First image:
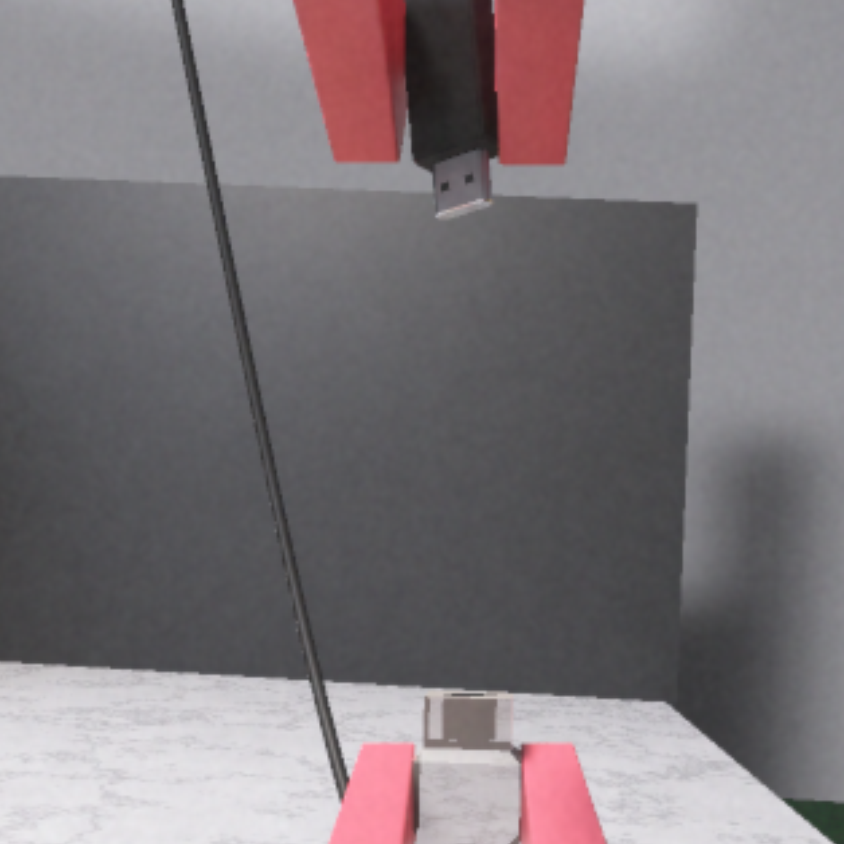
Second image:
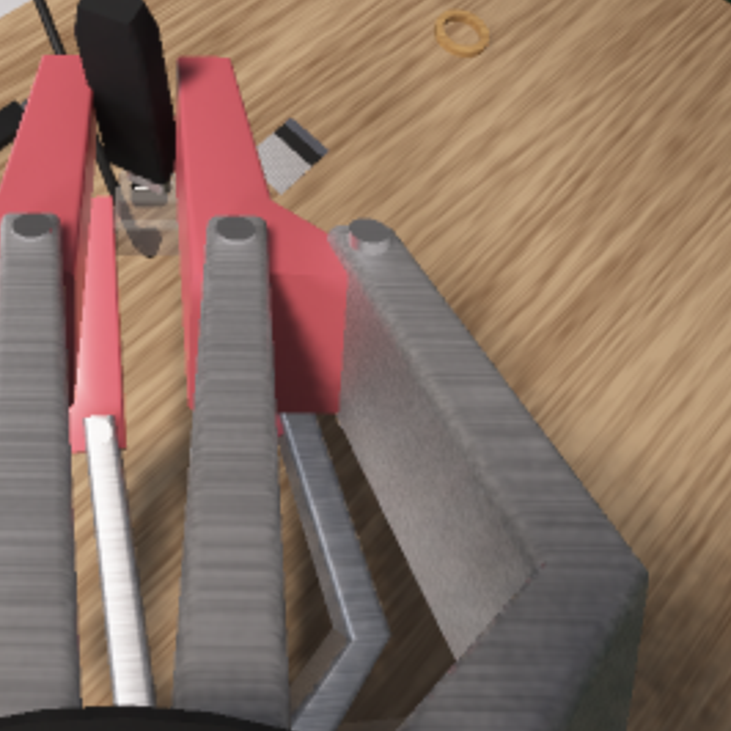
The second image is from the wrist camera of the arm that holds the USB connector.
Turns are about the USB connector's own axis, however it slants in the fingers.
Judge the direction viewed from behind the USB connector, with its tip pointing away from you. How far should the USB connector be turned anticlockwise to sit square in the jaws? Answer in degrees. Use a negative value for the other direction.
27
